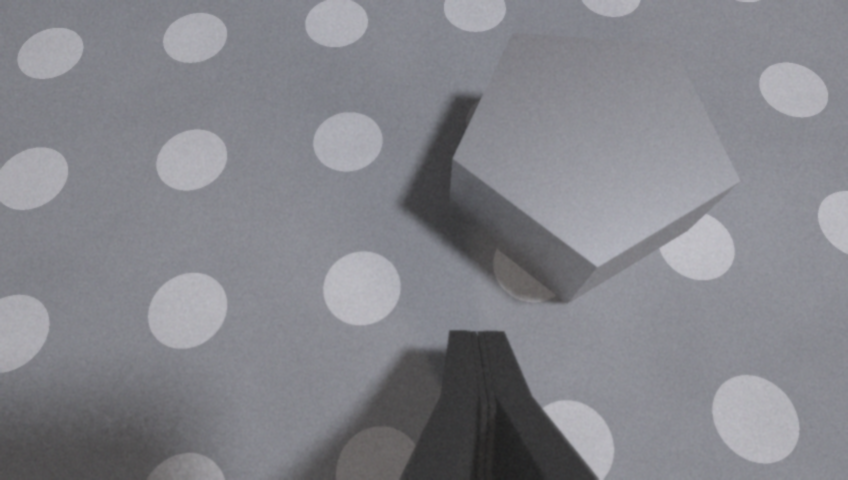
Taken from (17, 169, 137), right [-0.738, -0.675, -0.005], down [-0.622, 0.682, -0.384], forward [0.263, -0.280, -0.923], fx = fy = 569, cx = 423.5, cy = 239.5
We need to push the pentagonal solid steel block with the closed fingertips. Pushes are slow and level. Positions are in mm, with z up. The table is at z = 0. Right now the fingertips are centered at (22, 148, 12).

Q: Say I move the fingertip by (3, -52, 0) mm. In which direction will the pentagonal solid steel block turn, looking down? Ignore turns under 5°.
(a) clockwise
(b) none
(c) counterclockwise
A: c
